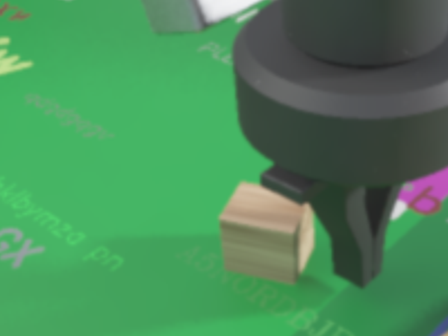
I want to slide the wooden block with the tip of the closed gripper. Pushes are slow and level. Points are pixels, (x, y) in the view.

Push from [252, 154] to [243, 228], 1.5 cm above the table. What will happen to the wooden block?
It slides, and turns counterclockwise by about 55° (seen from above).
